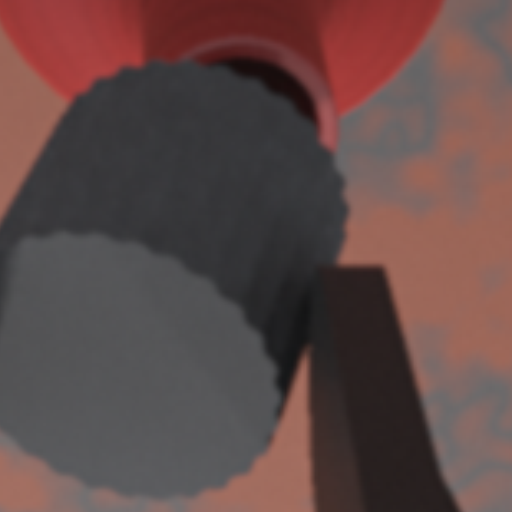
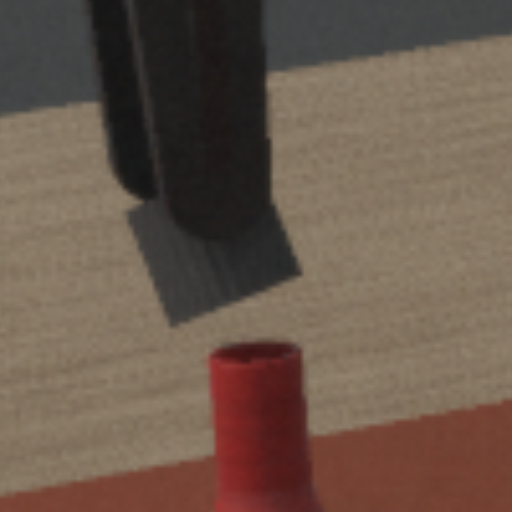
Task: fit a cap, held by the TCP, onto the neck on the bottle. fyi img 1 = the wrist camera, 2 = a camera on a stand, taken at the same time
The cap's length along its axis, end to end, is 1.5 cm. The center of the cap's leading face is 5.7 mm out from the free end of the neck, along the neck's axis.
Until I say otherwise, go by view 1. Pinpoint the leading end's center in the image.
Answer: (197, 189)
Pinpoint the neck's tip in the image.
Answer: (240, 131)
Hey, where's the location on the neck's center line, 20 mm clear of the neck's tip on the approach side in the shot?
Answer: (259, 300)
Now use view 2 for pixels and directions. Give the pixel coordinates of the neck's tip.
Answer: (254, 351)
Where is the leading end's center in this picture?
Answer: (237, 301)
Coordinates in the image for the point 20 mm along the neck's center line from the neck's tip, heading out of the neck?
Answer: (241, 186)
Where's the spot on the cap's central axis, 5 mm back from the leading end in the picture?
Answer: (221, 261)
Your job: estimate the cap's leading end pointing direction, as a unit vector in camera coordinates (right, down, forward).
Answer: [0.37, 0.93, -0.01]
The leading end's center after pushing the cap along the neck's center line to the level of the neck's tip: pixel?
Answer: (241, 348)
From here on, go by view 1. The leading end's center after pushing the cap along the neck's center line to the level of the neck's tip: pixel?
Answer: (195, 145)
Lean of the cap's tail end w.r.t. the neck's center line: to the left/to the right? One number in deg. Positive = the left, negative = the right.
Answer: +19
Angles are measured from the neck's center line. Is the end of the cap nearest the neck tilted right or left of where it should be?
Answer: right
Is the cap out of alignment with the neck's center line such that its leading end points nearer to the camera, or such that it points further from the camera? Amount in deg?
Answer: Nearer, 12°
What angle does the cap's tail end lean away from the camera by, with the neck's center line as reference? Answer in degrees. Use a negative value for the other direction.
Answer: +12
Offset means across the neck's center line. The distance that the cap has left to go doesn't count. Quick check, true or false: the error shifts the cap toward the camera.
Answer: False
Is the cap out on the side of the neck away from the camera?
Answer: Yes
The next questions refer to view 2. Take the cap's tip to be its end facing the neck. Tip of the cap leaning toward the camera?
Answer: Yes
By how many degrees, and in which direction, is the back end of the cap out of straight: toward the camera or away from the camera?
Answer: 14°, away from the camera
